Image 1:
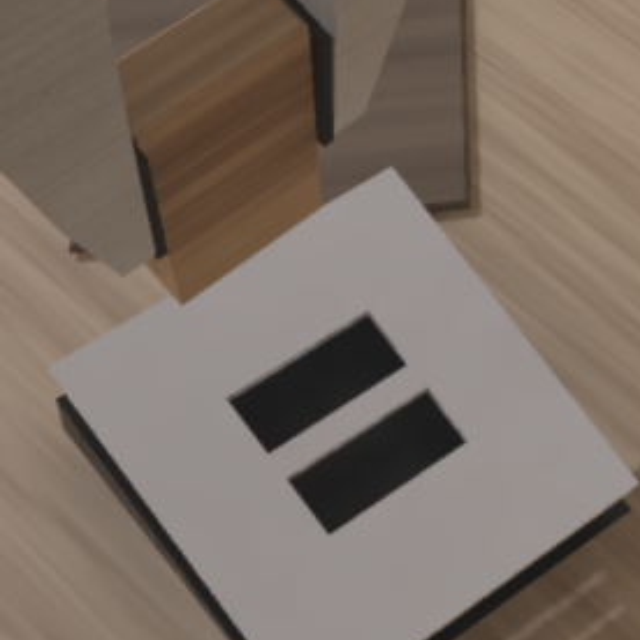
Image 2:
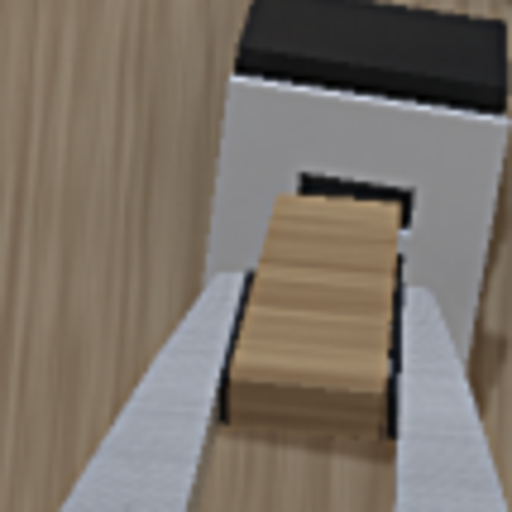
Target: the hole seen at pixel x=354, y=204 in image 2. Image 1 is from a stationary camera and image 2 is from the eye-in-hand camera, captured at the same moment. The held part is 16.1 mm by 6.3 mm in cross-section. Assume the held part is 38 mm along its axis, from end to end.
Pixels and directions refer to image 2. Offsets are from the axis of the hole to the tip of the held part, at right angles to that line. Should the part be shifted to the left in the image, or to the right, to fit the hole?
It should be shifted to the right.

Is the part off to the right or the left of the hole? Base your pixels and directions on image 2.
It's off to the left.

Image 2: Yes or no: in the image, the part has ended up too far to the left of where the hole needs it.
Yes

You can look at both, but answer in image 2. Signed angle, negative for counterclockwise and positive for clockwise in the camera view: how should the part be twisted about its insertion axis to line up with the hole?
5°

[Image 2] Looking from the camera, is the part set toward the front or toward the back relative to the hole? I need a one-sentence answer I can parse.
It is set toward the front.

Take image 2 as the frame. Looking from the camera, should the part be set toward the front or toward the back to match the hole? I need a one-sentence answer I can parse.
It should be set toward the back.
